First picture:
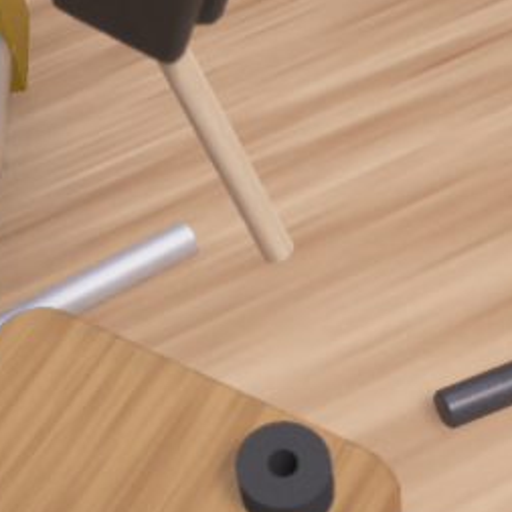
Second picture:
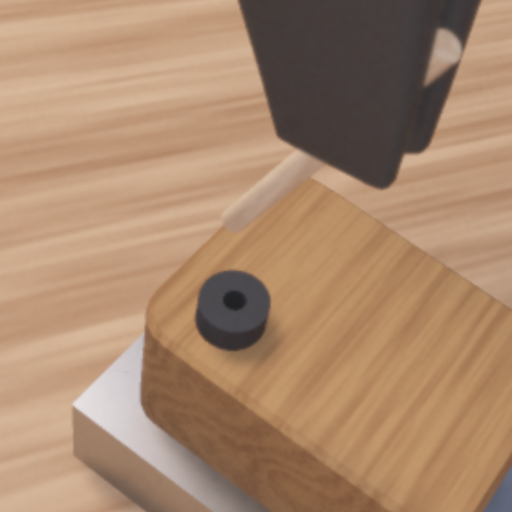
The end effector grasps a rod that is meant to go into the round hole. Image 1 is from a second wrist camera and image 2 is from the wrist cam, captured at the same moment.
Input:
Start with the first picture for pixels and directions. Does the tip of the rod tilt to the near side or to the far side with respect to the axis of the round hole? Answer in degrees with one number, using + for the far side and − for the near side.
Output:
-16
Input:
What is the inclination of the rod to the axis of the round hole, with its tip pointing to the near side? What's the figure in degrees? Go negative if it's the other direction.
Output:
16
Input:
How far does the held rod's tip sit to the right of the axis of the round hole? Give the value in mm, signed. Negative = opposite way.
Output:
3.6
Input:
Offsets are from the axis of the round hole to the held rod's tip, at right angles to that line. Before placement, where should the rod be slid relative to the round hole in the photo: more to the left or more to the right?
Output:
It should be slid more to the left.
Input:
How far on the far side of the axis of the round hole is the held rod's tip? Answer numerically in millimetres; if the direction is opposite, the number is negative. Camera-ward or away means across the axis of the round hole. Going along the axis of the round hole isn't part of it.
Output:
8.0
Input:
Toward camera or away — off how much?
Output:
8.0 mm away from the camera.
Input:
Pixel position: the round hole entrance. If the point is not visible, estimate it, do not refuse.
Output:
(283, 463)
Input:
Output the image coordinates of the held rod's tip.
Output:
(278, 252)
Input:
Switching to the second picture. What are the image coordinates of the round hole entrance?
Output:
(234, 300)
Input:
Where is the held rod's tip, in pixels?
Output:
(234, 220)
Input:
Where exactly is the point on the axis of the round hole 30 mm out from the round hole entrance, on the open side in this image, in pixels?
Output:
(254, 203)
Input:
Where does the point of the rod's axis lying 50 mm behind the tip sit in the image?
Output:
(395, 87)
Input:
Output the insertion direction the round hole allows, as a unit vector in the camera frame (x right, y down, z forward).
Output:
[-0.20, 0.59, 0.78]
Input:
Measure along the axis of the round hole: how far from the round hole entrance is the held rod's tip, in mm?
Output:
35.7 mm
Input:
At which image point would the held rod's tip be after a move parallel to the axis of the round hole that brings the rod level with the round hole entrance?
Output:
(213, 336)
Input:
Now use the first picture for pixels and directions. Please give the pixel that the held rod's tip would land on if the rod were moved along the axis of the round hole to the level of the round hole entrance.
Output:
(301, 411)
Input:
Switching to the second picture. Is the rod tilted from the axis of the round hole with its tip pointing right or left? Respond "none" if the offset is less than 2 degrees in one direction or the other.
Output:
left
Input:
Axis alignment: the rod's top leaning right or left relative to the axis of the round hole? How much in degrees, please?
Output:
right, 19 degrees
